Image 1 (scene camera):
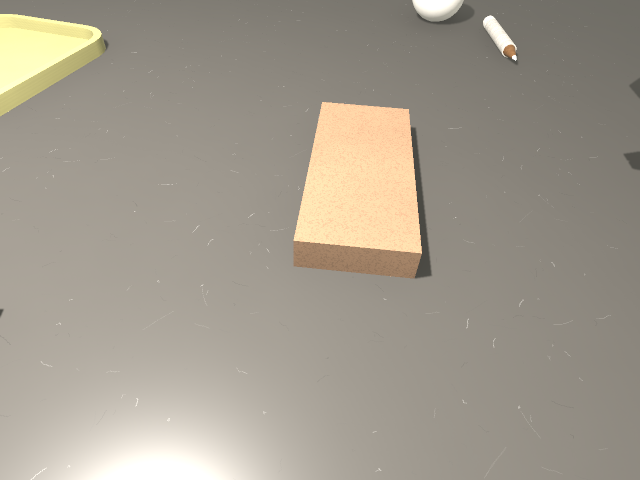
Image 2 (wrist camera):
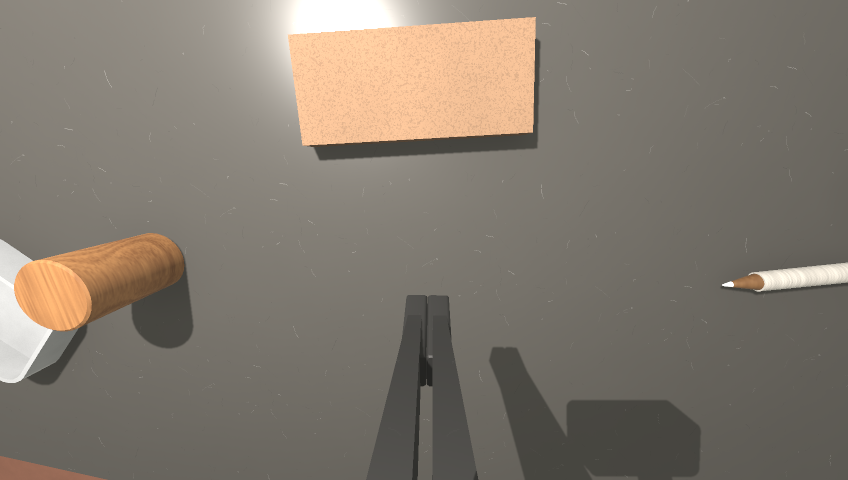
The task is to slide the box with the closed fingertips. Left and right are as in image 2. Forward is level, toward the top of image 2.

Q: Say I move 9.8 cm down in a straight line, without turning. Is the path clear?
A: Yes.
